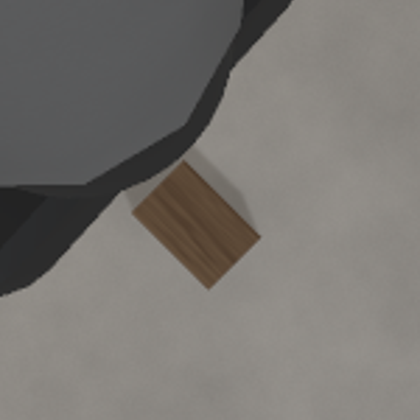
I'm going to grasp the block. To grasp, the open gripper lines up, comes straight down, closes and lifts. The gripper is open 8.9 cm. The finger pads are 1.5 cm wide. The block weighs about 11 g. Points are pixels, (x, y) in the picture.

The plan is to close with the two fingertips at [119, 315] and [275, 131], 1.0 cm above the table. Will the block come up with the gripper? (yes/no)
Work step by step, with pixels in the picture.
Way in: clear.
The fingers overlap it by 0.6 cm from their tips.
Width at the pads: 2.7 cm
Once gripped, the pads press on it head-on.
Weight: about 11 g
Center of mass: [196, 225], 0.0 cm horizontally from the middle of where it's gripped
The pads can hold that.
Answer: yes
